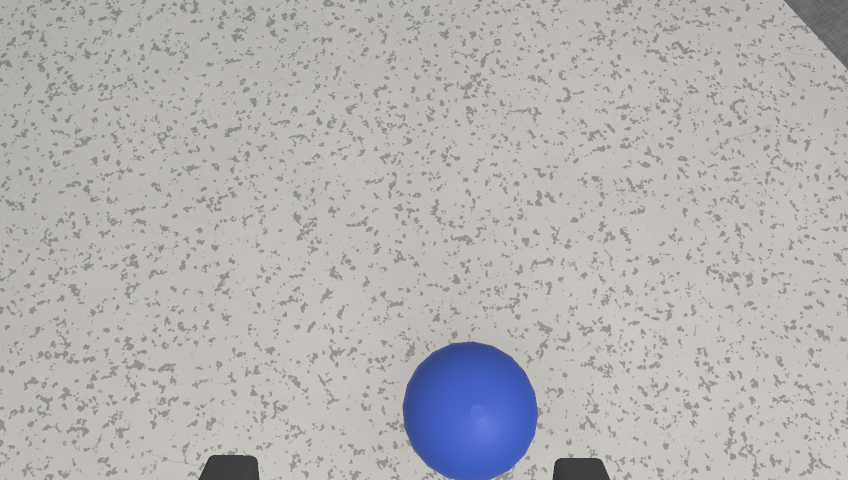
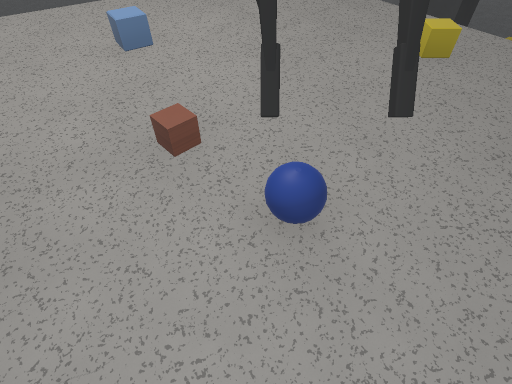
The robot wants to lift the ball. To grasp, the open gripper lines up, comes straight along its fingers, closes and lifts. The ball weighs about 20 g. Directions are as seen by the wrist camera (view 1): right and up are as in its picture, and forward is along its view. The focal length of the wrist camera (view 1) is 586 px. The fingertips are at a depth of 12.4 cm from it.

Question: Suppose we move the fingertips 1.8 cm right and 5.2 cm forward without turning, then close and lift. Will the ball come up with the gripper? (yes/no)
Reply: yes

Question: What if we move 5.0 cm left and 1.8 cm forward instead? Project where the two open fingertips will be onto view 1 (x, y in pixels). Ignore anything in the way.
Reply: [72, 445] and [330, 447]

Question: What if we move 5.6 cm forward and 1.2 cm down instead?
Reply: [311, 441] and [512, 443]
